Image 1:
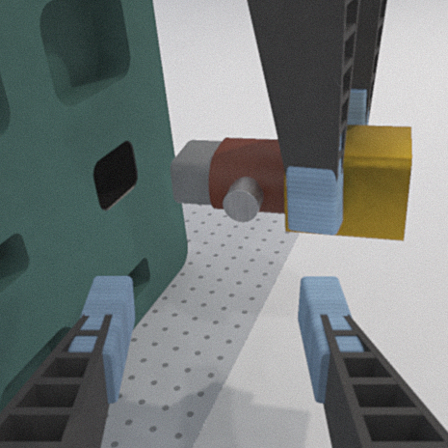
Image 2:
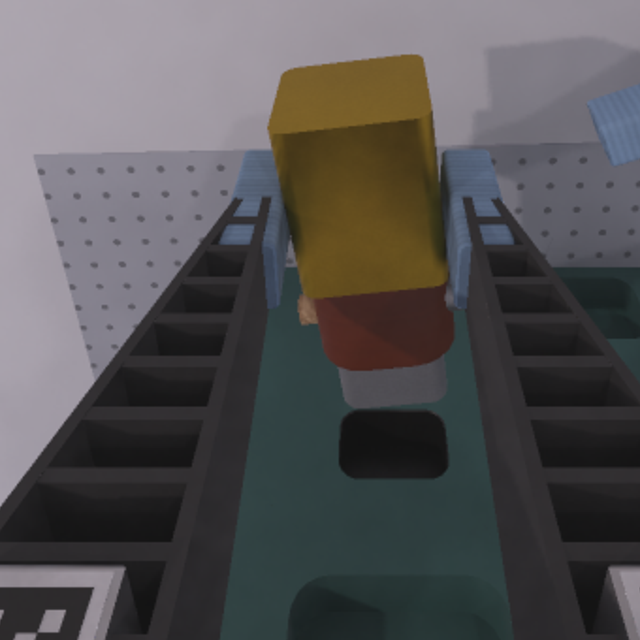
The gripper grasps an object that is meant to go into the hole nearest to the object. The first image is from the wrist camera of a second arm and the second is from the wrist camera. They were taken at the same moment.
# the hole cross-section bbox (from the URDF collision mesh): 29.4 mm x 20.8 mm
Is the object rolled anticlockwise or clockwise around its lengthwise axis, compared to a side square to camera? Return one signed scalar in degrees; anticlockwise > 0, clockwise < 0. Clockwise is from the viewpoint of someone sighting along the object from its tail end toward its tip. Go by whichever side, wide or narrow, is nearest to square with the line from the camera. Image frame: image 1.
26
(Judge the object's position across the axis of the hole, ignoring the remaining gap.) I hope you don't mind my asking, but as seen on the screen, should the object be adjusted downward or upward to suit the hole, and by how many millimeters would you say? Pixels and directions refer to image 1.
Downward, 4.3 mm
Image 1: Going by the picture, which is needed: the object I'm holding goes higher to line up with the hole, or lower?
lower
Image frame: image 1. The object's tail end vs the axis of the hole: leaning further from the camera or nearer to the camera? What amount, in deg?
further, 7°
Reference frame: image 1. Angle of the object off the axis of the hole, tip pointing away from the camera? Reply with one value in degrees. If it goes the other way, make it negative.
-7
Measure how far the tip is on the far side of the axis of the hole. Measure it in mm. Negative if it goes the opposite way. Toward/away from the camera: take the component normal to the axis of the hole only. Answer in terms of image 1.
-2.1
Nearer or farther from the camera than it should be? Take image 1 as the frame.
nearer
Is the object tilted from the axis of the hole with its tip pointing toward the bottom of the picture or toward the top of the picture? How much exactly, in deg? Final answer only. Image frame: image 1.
down, 2°
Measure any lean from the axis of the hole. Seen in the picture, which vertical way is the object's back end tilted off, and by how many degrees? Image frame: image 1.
Up, 2°
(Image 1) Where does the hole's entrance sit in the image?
(116, 175)
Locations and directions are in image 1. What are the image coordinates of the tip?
(182, 170)
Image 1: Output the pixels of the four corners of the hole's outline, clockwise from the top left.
(91, 166), (130, 137), (139, 182), (102, 214)
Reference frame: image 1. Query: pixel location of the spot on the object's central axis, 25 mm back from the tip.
(246, 173)
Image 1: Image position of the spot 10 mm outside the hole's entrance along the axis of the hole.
(138, 177)
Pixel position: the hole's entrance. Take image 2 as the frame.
(393, 442)
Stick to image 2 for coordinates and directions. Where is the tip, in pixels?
(395, 378)
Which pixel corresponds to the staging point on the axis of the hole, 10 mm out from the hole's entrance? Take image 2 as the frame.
(393, 418)
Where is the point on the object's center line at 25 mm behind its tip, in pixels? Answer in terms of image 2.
(383, 303)
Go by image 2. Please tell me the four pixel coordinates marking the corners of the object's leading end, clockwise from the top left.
(348, 358), (440, 349), (446, 400), (346, 410)
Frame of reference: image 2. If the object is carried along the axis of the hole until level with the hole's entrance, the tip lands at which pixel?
(393, 458)
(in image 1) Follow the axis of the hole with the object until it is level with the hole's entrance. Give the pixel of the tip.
(114, 164)
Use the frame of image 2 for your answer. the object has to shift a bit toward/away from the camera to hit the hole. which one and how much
away, 4.8 mm
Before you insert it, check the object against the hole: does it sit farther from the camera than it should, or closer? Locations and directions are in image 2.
Closer
